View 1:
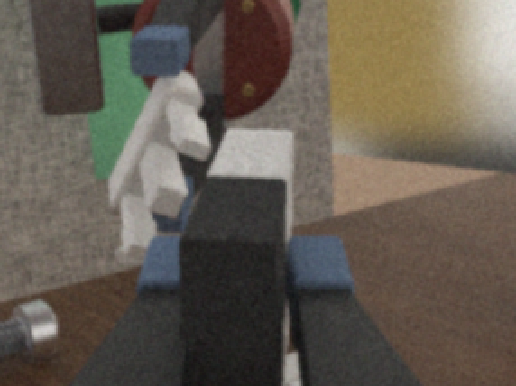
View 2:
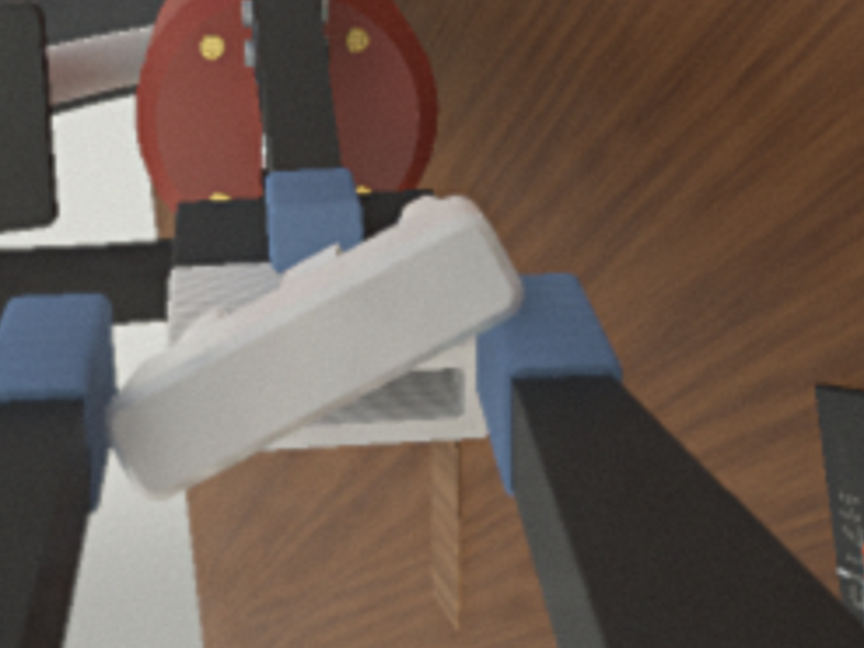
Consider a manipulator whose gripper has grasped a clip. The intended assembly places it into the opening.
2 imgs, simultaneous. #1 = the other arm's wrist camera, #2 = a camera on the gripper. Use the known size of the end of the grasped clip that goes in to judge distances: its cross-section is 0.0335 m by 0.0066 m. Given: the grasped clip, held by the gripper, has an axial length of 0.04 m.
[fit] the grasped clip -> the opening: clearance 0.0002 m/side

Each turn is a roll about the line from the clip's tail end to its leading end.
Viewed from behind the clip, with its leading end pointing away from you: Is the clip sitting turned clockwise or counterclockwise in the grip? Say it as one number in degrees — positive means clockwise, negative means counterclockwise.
-26
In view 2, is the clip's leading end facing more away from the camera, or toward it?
Away
